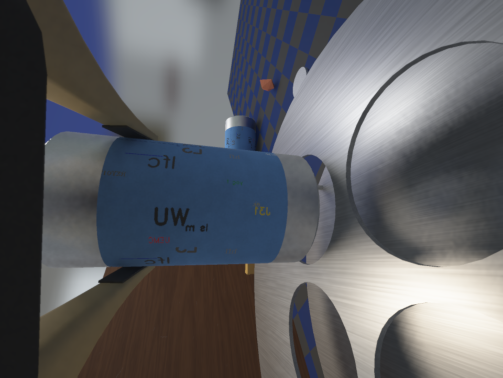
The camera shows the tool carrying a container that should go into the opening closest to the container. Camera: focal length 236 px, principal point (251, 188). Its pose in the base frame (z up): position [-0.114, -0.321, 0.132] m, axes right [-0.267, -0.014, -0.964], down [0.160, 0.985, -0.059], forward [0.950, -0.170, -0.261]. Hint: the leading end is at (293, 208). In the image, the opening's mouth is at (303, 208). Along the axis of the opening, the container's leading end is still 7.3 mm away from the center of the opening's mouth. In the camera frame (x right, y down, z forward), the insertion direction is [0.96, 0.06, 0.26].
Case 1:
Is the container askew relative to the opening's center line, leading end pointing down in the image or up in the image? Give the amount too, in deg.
0.0°

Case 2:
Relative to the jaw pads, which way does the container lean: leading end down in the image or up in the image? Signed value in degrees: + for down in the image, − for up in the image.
2.4

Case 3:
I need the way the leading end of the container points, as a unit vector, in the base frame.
[0.00, 0.00, -1.00]

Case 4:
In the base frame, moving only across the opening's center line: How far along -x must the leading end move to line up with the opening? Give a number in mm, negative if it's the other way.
-1.6

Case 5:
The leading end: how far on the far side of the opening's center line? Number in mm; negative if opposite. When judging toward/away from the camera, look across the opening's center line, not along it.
-1.6

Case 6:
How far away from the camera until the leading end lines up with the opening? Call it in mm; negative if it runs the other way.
1.6
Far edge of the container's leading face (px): (275, 207)
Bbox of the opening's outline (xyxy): [282, 154, 335, 264]
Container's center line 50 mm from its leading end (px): (211, 204)
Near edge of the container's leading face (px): (319, 209)
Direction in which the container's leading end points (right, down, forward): [0.96, 0.06, 0.26]
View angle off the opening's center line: 62.4°
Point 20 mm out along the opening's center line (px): (273, 207)
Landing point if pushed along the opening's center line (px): (304, 208)
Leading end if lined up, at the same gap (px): (292, 208)
